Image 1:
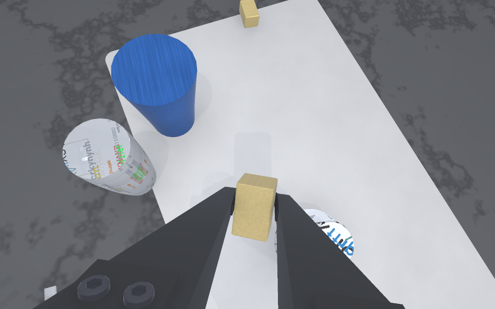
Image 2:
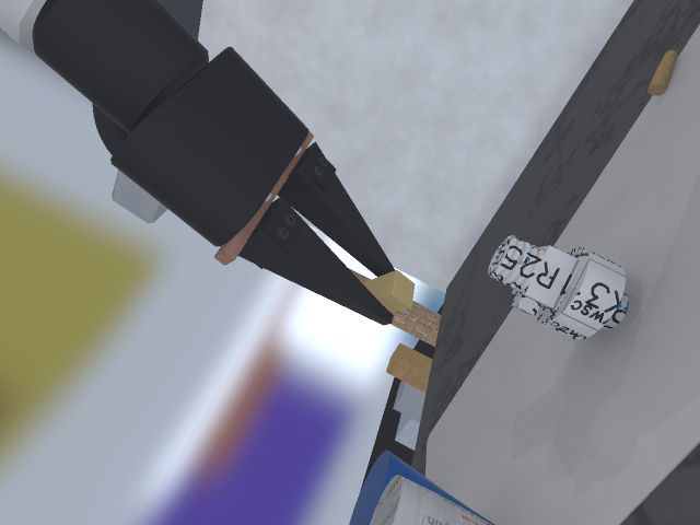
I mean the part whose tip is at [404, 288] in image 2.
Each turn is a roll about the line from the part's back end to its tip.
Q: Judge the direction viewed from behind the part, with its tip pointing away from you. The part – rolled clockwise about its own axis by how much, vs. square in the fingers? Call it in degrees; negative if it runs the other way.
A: 8
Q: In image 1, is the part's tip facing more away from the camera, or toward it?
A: Away
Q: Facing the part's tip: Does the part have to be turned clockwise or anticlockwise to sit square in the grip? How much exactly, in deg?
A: 8° clockwise
